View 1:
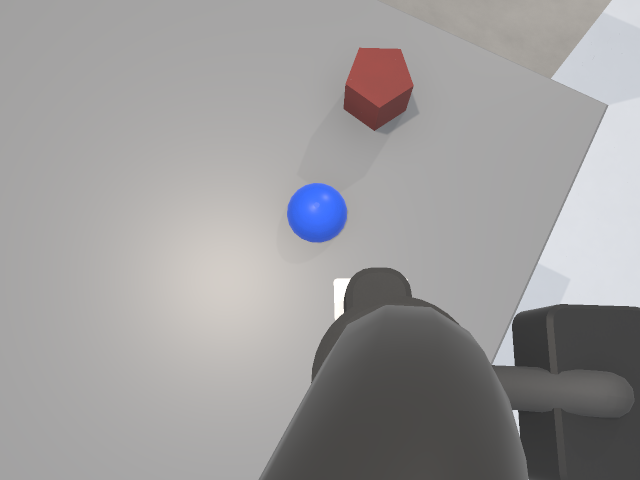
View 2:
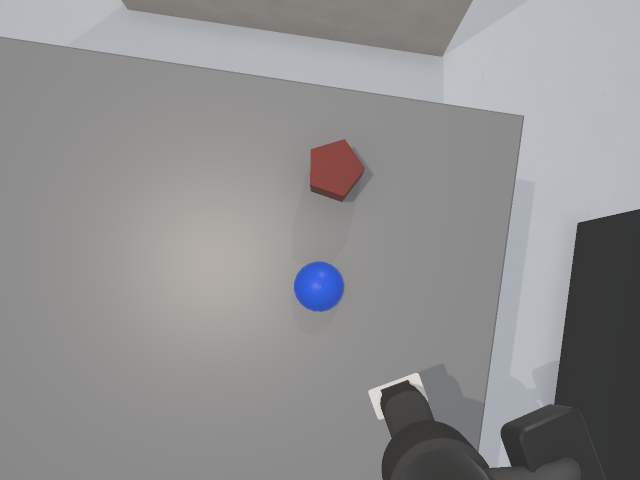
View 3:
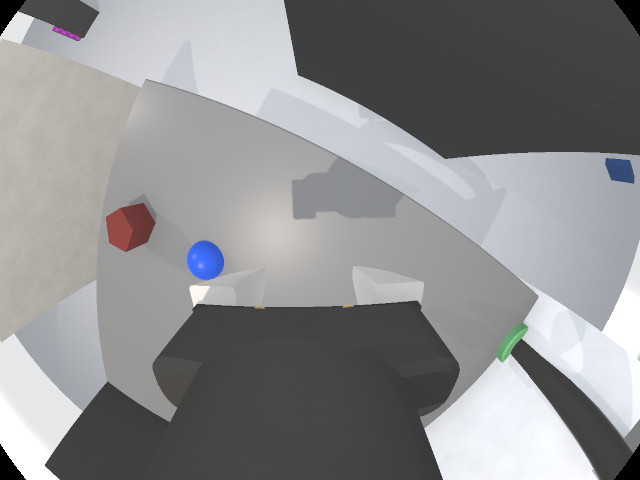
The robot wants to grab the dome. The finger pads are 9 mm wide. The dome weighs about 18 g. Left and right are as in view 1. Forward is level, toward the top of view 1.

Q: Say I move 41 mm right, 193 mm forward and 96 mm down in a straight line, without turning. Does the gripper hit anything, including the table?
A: Yes
